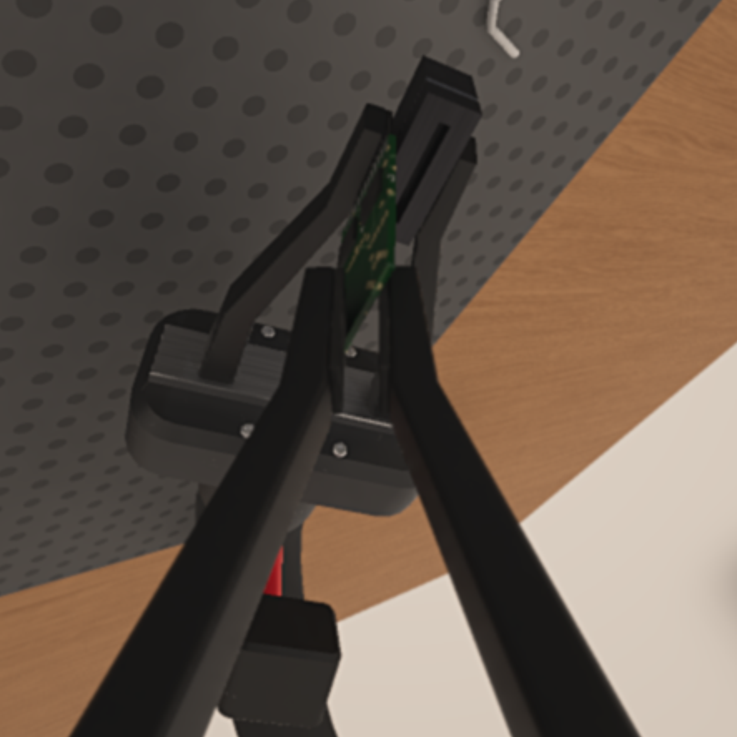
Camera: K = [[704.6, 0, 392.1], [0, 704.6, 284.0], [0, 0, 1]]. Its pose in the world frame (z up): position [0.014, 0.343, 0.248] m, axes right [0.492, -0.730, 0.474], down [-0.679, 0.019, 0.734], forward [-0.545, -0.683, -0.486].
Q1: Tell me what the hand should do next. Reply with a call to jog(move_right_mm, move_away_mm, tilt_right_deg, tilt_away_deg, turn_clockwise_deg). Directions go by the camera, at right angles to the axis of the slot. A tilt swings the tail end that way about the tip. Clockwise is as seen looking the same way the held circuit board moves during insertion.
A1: jog(12.1, 4.9, 2, -1, 0)
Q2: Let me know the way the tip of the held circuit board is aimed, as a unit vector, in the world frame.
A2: [0.03, -0.53, -0.84]
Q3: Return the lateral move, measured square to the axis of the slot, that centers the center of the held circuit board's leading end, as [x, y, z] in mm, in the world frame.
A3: [2.3, -11.0, 6.7]
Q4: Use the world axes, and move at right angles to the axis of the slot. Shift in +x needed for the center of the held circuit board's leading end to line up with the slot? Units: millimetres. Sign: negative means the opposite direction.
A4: 2.3
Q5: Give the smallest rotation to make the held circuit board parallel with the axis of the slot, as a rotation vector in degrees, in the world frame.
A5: [1, 2, -1]
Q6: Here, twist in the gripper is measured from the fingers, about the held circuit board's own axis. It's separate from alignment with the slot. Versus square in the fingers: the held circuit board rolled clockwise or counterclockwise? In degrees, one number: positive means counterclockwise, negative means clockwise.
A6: -23
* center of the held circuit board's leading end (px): (367, 185)
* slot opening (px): (417, 175)
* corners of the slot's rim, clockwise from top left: (439, 121), (450, 126), (398, 223), (388, 220)
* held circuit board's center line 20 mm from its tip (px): (364, 237)
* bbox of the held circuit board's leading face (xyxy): [342, 133, 396, 232]
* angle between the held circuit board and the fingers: 2 degrees
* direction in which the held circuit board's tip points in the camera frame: [0.01, -0.65, 0.76]
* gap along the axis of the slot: 11.6 mm
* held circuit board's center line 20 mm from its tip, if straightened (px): (367, 236)
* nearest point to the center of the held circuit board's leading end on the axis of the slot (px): (420, 200)
